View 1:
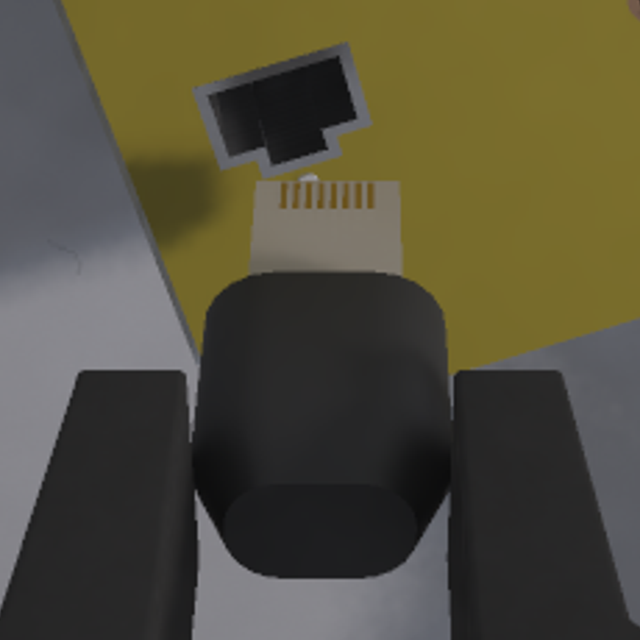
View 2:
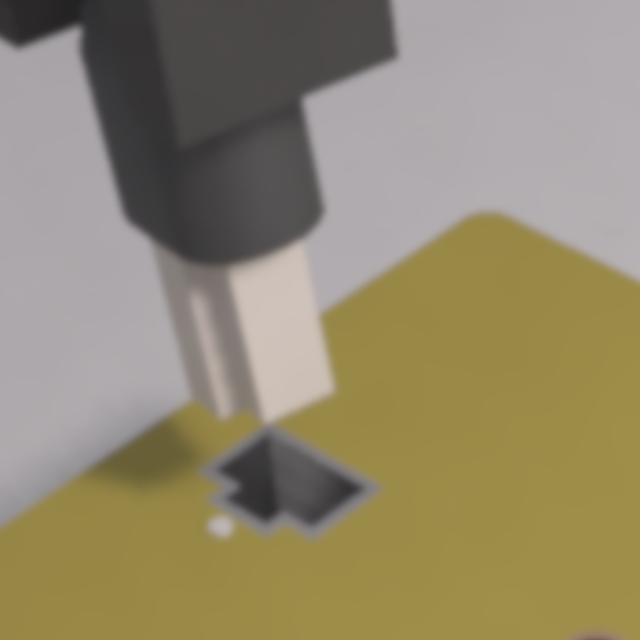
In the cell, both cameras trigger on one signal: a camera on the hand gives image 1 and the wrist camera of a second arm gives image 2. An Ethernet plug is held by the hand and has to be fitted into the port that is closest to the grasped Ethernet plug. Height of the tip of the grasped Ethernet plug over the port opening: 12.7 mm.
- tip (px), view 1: (328, 211)
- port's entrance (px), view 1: (283, 106)
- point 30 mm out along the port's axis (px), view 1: (337, 321)
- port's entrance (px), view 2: (290, 479)
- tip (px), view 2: (263, 383)
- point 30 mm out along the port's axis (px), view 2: (258, 177)
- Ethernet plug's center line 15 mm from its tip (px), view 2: (224, 216)
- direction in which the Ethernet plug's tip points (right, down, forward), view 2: [0.11, 0.74, 0.66]
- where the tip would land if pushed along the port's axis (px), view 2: (277, 502)
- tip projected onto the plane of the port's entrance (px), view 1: (306, 129)
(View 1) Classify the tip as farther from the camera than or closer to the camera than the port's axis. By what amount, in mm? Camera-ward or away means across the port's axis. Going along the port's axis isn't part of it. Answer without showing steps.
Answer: 3 mm farther
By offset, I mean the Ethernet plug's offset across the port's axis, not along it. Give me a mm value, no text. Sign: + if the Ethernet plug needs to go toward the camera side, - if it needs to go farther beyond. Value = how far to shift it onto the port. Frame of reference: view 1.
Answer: 3
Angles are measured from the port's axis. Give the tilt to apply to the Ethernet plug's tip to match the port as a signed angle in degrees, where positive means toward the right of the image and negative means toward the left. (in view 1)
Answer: -10°
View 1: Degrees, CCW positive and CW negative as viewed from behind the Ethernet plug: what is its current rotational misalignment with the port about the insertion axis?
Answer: -14°
